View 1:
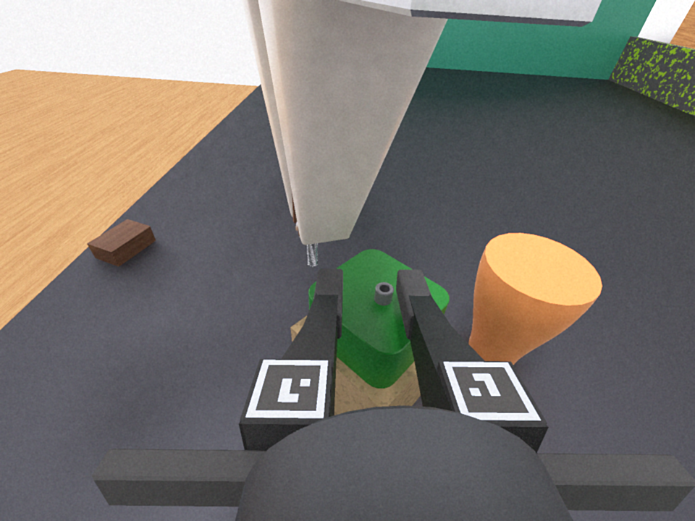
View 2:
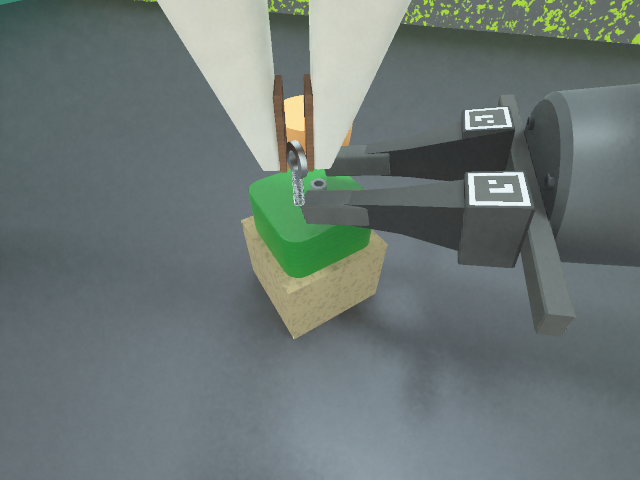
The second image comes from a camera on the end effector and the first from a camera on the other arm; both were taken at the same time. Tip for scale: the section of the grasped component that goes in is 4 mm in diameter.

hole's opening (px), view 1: [384, 288]
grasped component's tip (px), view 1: [312, 263]
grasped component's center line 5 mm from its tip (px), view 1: [312, 253]
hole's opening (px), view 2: [318, 183]
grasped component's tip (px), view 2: [299, 203]
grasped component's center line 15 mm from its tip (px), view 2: [297, 169]
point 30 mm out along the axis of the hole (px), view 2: [319, 121]
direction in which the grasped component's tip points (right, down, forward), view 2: [-0.01, 0.68, 0.74]
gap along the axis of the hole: 12.7 mm
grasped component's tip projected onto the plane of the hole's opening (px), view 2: [300, 227]
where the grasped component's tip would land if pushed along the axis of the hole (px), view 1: [313, 286]
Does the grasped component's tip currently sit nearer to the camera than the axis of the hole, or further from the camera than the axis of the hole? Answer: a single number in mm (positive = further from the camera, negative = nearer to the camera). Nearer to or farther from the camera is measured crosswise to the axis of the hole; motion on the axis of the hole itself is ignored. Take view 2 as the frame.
-28.9
